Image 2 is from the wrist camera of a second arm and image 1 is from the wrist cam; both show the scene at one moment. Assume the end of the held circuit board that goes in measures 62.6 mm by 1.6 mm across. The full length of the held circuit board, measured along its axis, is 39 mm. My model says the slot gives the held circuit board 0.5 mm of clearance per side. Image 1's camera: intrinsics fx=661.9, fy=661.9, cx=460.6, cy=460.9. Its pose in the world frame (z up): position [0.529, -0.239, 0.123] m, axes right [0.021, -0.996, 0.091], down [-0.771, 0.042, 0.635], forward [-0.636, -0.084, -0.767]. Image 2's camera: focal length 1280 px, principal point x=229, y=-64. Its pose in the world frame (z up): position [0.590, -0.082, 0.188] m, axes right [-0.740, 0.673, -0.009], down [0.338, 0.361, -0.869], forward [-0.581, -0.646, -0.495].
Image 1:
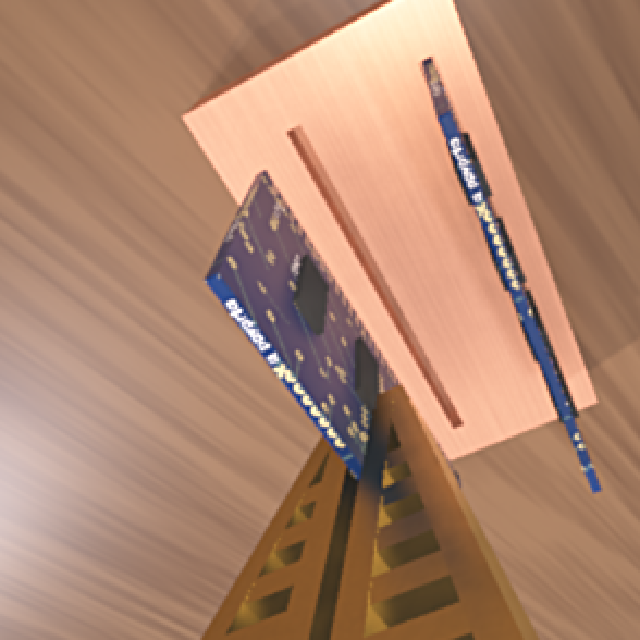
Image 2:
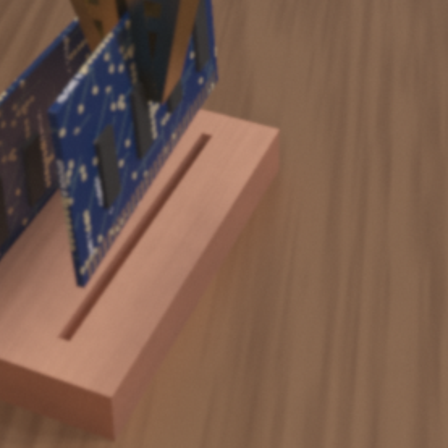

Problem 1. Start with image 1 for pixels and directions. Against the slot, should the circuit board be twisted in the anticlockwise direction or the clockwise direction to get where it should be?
clockwise
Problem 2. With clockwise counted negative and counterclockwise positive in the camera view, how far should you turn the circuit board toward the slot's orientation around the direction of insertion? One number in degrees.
-2°
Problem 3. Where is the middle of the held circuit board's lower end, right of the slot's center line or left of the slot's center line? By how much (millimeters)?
2.6 mm left
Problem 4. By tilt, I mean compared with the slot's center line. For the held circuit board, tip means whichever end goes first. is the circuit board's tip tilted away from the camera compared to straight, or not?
yes
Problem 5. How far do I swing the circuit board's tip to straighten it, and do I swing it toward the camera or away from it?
3°, toward the camera
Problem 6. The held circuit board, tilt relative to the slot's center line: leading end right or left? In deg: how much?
1° left
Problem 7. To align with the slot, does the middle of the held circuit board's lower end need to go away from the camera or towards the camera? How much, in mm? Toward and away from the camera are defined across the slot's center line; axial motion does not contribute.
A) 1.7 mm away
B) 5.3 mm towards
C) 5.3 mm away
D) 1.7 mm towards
D
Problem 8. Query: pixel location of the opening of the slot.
x=389, y=301
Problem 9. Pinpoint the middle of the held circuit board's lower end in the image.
x=374, y=349
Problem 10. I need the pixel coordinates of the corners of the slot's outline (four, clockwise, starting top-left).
x=286, y=133, x=301, y=125, x=464, y=424, x=452, y=428
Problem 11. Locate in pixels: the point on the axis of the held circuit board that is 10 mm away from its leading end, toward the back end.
x=375, y=379
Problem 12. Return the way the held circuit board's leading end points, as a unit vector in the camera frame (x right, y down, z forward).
[-0.12, -0.60, 0.79]
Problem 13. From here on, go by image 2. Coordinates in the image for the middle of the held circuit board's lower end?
x=154, y=174
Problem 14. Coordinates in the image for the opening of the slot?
x=142, y=226
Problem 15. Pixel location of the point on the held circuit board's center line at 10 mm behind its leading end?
x=149, y=133
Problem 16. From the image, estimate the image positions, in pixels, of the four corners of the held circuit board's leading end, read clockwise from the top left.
x=209, y=82, x=216, y=84, x=87, y=285, x=79, y=283
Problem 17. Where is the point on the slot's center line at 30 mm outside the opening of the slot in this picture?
x=135, y=105
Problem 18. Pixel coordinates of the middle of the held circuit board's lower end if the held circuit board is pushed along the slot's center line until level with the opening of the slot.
x=157, y=229
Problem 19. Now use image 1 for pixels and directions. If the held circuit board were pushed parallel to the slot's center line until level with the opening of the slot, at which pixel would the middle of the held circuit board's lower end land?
x=375, y=310
